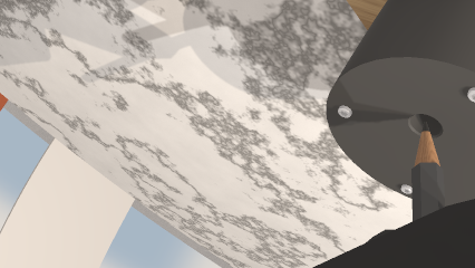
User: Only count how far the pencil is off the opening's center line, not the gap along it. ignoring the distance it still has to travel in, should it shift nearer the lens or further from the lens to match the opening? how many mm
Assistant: further from the lens, 4.8 mm
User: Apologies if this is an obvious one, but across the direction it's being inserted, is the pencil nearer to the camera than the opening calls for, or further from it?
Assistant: nearer
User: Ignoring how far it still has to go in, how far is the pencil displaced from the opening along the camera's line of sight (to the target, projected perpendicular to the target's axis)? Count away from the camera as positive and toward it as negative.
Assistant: -4.8 mm
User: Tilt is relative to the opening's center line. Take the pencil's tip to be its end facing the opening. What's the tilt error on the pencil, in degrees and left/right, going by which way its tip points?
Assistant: 20° left
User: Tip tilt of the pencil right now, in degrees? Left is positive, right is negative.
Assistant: +20°
